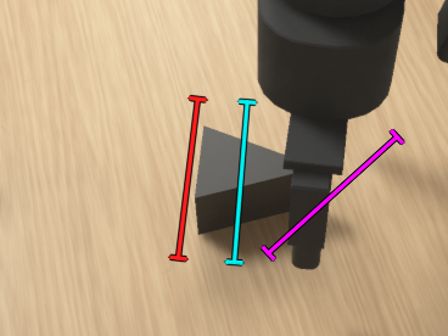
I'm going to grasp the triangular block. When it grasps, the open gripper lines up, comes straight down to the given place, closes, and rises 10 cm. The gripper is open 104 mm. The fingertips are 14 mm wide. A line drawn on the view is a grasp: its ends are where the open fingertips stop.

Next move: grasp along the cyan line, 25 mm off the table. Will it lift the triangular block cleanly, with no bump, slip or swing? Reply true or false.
true
